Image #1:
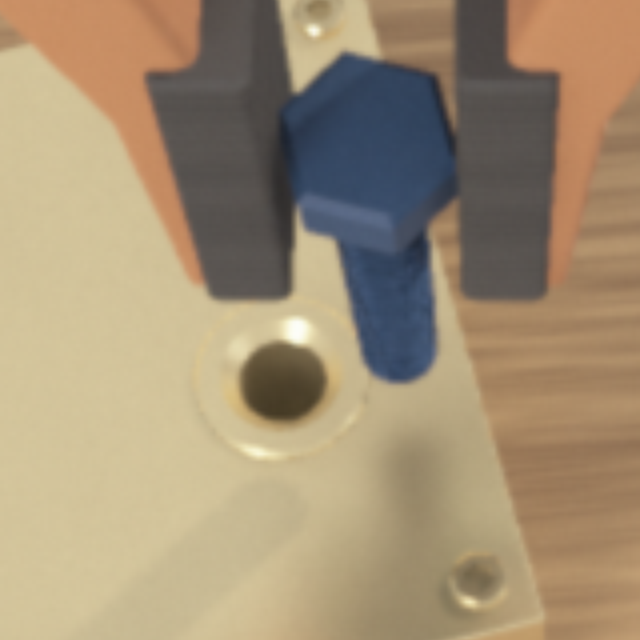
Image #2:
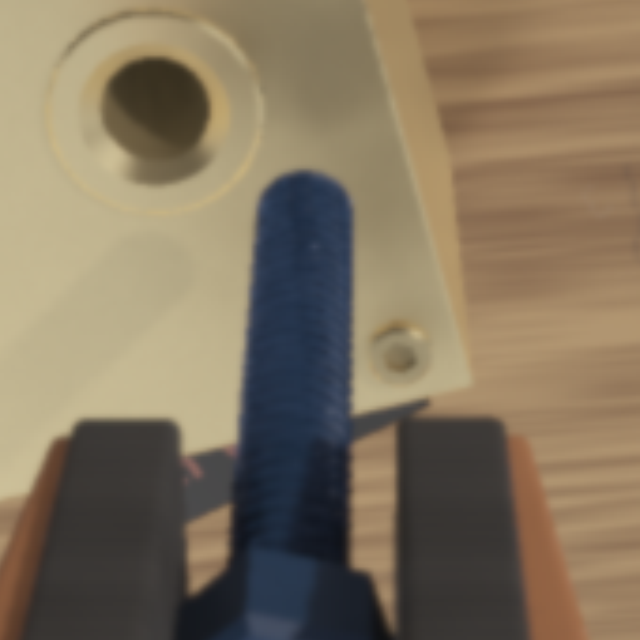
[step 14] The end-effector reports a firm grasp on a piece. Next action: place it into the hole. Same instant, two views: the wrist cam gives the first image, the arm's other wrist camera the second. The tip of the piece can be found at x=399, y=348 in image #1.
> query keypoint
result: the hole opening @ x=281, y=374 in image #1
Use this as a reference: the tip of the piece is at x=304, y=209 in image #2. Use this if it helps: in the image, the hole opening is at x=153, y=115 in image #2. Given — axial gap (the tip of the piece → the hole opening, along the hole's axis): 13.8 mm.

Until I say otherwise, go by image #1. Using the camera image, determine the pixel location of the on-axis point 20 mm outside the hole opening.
x=261, y=291

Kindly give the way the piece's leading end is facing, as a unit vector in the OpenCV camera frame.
[0.00, 0.18, 0.98]

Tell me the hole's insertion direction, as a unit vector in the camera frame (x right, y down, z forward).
[0.00, 0.33, 0.94]

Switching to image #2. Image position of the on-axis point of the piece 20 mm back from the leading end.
x=298, y=352

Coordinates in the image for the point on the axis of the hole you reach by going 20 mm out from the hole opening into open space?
x=129, y=202

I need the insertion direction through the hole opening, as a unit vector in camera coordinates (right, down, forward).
[0.00, -0.53, 0.85]

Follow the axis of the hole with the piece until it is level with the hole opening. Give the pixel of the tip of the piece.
x=309, y=149

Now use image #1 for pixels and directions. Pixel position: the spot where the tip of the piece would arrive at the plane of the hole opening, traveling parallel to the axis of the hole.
x=404, y=402

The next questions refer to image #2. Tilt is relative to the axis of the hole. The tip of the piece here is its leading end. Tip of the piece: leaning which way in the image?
Left

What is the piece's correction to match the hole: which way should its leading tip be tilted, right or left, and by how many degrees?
Right, 2 degrees

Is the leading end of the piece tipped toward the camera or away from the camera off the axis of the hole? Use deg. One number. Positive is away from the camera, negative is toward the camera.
-8

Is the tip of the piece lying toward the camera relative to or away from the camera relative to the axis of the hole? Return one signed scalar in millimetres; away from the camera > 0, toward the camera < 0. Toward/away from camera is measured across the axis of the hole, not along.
0.7

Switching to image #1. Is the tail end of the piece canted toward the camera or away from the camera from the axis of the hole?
toward

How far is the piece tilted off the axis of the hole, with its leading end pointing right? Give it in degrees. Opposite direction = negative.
1

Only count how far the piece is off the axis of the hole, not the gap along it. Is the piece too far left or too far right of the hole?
right

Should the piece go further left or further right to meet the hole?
left
